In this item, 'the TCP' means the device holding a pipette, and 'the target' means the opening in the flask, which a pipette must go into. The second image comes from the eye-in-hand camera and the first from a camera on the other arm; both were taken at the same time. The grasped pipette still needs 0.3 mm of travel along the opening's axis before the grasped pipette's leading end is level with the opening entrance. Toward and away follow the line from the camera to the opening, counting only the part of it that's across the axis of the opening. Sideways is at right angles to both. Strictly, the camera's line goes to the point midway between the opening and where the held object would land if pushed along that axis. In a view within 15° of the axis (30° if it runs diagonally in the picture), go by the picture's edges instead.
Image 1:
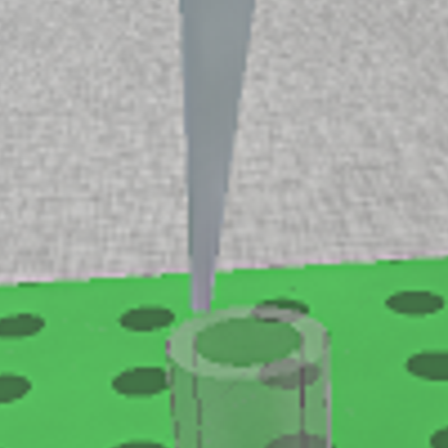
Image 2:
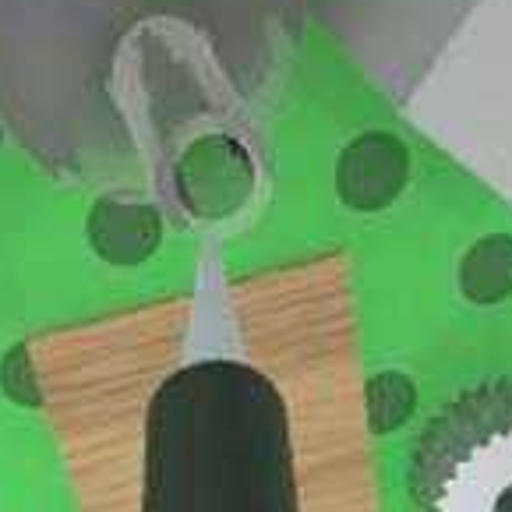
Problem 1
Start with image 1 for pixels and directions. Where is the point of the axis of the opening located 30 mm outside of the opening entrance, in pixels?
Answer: [228, 0]

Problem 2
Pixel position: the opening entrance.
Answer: [246, 340]

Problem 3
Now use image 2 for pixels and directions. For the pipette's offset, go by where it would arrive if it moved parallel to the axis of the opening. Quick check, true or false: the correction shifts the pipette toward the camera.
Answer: True

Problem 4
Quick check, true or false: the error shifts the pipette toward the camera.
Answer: False

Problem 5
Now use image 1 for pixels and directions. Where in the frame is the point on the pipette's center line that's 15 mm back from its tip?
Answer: [209, 150]

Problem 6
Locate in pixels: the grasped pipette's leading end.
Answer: [200, 308]

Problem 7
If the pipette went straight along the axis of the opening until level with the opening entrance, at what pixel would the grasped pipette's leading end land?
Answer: [200, 311]

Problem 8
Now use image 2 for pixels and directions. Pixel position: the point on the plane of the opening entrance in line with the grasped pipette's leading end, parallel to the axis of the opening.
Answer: [209, 245]

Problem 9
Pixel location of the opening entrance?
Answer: [214, 178]

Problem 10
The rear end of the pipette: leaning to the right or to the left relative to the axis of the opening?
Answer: left

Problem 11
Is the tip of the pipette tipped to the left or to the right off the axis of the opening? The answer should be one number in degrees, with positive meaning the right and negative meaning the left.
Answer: 8.2

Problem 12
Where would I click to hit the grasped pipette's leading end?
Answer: [209, 246]

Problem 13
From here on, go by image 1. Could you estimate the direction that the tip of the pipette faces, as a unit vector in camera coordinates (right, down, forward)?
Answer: [-0.02, 0.94, 0.34]
